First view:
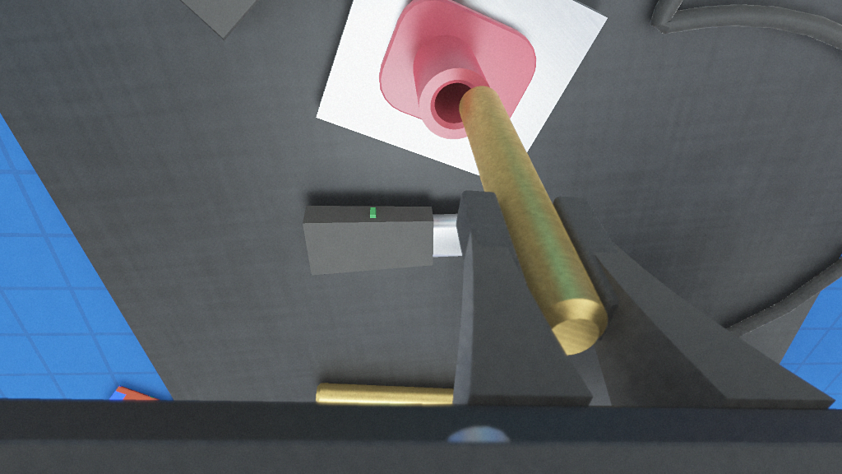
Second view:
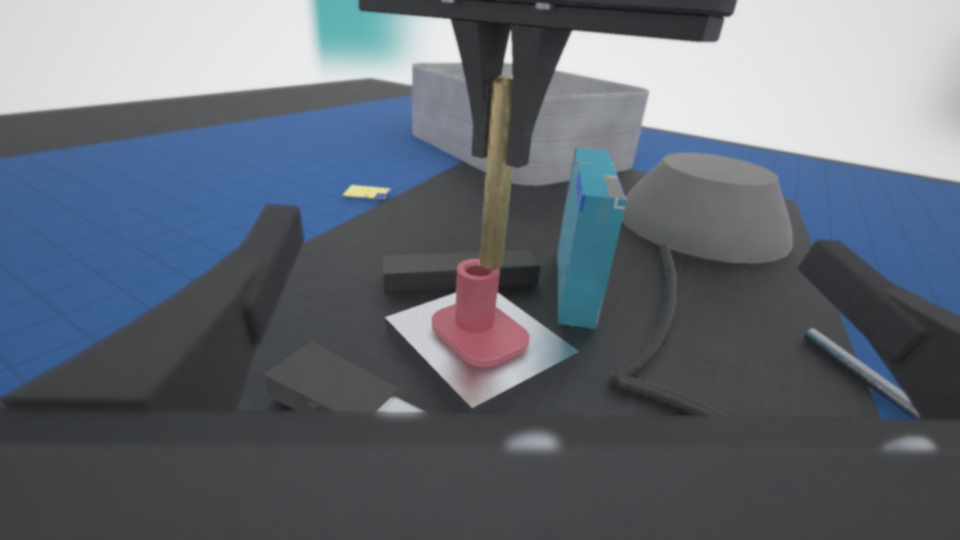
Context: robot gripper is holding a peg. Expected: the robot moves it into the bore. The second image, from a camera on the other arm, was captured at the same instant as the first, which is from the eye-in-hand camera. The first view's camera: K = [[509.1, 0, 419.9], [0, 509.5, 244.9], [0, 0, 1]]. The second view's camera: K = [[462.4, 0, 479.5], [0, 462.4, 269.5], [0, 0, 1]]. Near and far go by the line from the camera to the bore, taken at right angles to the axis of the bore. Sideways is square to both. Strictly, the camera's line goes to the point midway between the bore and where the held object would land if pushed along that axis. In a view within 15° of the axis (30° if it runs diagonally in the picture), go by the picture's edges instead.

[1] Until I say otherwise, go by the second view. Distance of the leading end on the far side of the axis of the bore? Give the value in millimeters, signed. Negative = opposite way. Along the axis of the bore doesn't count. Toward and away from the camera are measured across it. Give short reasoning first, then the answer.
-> The second view: leading end at (490, 266), bore at (478, 268)
The first view: leading end at (478, 103), bore at (456, 105)
Let g be the gap along the axis, d the offset away from the second view's camera, and s the offset to the right in the second view
s ≈ 5.0 mm
In the second view it looks 1.5 mm out along the axis: 0.87 g + 0.49 d - 0.01 s = 1.5
In the first view it looks 1.4 mm out along the axis: 0.4 g - 0.91 d - 0.12 s = 1.4
Solving: g = 2.4 mm, d = -1.1 mm
Answer: -1.1
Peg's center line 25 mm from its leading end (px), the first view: (498, 153)
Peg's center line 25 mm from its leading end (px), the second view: (495, 209)
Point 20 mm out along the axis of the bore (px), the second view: (481, 224)
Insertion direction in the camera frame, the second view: [-0.07, 0.87, 0.49]
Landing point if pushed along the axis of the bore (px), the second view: (490, 271)
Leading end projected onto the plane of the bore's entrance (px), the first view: (477, 100)
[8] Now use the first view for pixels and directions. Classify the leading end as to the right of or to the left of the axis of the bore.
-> Right
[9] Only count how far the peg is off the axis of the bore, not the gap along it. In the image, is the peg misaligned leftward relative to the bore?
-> No
